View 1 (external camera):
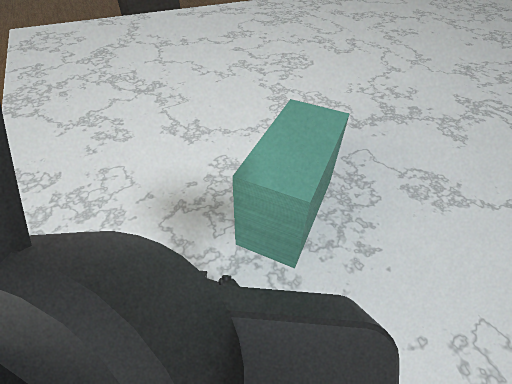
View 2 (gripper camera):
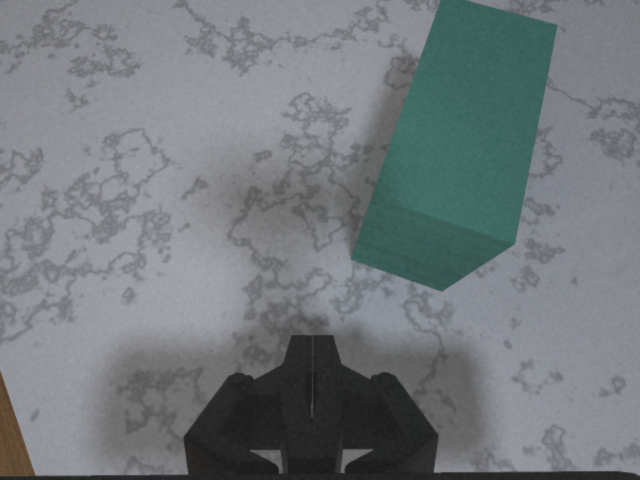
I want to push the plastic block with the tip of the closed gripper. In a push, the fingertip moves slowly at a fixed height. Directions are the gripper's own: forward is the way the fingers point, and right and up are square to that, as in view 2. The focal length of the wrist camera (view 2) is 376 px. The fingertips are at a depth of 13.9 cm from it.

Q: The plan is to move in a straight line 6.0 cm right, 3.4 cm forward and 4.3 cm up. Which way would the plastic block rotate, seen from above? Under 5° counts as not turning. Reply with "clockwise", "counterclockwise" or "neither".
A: counterclockwise

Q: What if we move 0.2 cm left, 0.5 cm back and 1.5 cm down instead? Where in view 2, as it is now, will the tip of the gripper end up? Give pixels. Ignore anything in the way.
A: [305, 402]

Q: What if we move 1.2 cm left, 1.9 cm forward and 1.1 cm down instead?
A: [285, 352]
